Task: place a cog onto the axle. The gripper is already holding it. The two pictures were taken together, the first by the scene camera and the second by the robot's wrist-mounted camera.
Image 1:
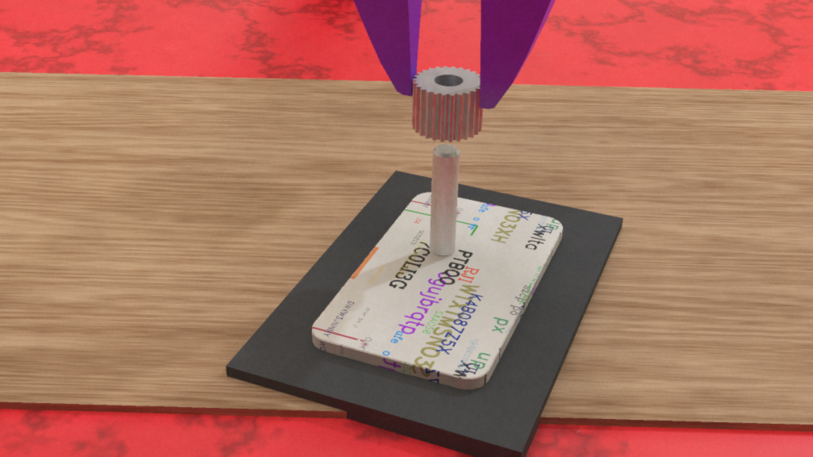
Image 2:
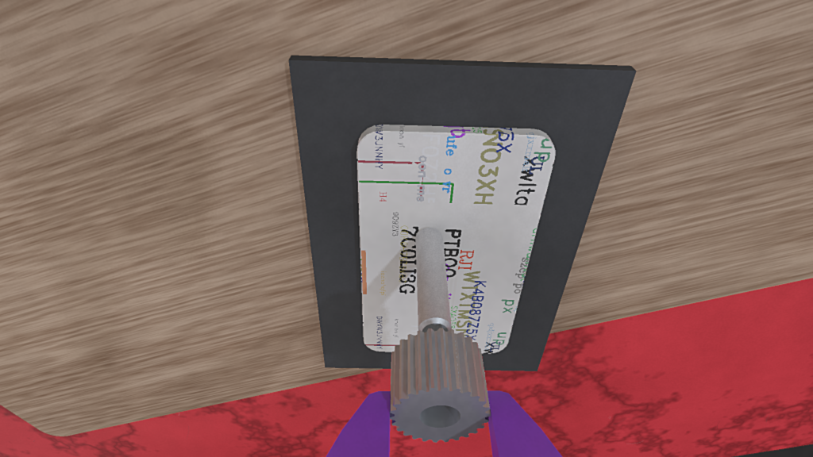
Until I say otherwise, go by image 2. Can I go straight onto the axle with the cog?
Yes. It's lined up and straight, so push it straight on.
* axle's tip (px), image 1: (446, 148)
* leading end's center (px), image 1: (447, 126)
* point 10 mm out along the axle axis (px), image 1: (447, 123)
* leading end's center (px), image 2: (436, 357)
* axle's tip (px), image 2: (435, 331)
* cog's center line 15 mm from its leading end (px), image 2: (439, 408)
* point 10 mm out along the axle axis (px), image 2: (437, 361)
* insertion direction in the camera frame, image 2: [0.00, -0.62, 0.79]
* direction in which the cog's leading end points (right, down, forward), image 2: [0.00, -0.62, 0.79]
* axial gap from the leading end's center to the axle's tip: 9 mm
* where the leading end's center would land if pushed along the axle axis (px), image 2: (434, 331)
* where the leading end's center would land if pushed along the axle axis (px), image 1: (446, 148)
